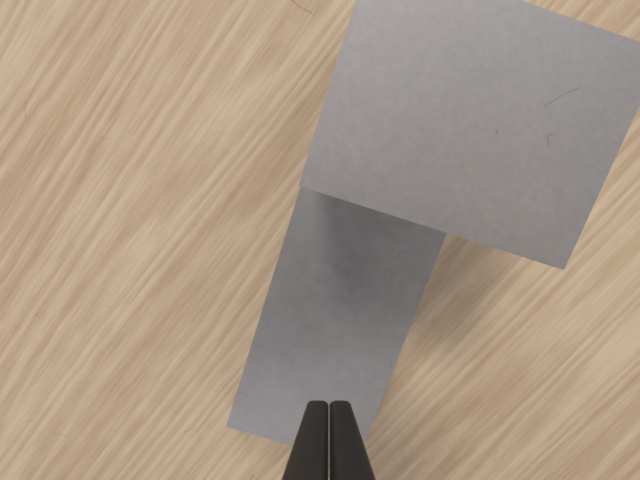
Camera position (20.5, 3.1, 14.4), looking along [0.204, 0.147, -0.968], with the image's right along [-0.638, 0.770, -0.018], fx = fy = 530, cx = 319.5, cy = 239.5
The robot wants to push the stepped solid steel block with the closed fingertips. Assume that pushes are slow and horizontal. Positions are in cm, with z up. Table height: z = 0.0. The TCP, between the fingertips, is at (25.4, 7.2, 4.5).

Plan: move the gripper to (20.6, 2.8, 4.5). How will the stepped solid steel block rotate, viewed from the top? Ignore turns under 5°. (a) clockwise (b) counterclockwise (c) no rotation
a
